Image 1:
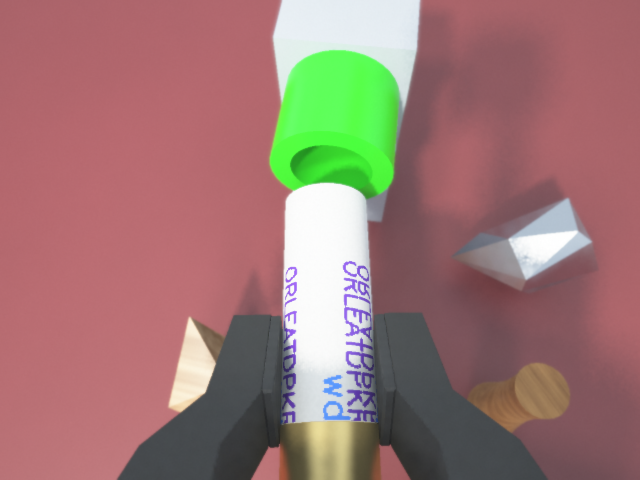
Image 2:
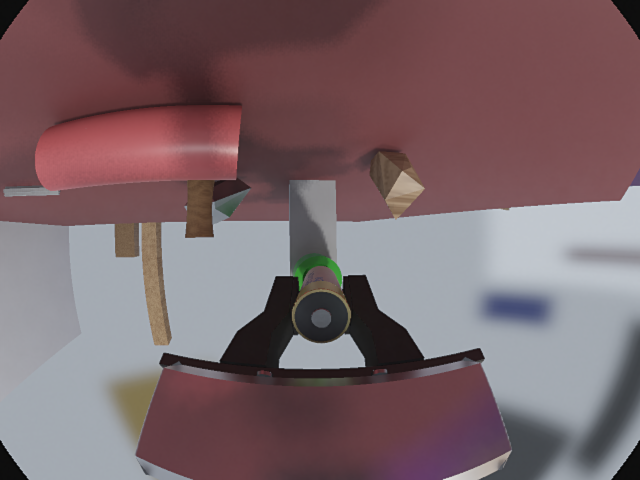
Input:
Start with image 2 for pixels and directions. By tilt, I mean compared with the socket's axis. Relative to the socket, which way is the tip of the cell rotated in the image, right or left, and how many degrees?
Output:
Right, 8 degrees

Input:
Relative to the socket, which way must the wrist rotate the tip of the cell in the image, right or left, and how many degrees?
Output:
Left, 8 degrees
